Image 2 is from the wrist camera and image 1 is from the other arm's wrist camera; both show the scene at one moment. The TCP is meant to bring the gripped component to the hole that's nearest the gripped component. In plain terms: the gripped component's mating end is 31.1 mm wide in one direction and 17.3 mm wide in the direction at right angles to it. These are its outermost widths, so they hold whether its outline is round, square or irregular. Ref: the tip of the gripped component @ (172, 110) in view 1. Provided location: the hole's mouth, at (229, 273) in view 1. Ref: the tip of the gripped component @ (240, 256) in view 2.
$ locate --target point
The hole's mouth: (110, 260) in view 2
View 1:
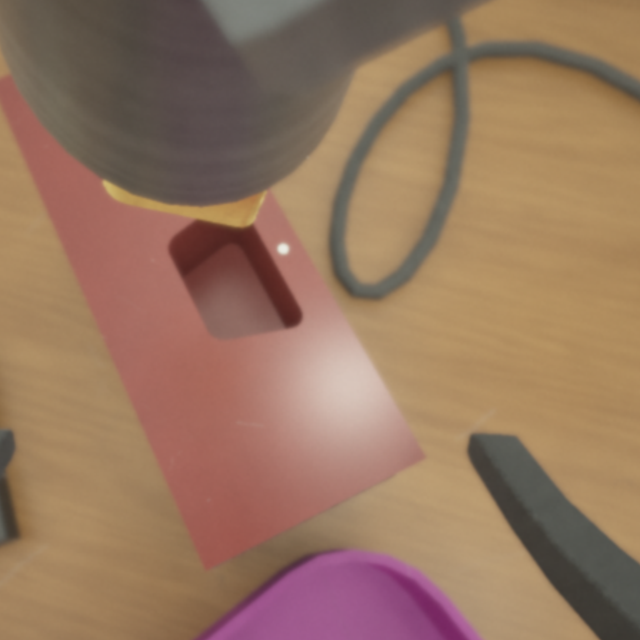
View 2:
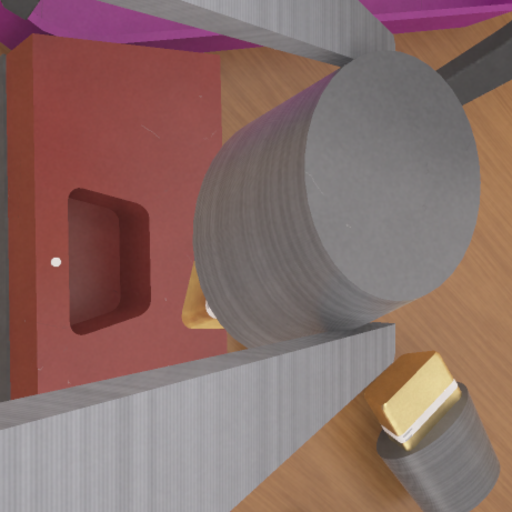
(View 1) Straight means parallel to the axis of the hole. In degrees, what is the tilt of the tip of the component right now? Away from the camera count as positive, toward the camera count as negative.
+10°

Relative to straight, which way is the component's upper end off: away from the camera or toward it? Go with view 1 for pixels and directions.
Its upper end is off toward the camera.

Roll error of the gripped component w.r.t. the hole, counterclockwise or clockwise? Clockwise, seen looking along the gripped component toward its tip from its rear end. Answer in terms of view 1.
Clockwise

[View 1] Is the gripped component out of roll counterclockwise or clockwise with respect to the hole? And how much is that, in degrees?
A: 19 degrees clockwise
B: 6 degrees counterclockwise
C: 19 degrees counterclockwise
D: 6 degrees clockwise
A

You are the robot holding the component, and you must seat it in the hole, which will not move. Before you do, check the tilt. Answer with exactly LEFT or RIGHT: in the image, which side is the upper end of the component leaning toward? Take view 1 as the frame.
RIGHT

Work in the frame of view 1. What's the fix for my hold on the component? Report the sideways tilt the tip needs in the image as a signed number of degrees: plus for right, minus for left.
8°

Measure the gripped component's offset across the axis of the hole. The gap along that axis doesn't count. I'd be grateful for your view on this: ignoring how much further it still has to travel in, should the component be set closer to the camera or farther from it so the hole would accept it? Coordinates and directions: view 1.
farther

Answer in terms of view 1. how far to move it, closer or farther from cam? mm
farther, 2 mm

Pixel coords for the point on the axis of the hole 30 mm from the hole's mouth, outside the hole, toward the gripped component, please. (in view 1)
(226, 186)

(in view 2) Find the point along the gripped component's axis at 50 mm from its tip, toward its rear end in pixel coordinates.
(385, 177)

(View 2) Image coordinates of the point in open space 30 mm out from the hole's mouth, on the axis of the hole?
(162, 259)

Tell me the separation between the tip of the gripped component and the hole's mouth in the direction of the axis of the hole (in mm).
50 mm

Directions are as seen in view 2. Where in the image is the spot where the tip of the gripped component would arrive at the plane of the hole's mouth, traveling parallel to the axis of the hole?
(138, 259)

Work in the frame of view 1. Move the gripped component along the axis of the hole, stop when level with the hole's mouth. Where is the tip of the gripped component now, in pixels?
(200, 286)

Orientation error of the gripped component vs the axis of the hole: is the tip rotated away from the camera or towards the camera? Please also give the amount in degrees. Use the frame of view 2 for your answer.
Away, 4 degrees

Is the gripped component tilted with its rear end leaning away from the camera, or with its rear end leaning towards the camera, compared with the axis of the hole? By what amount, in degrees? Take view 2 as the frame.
Towards, 4 degrees
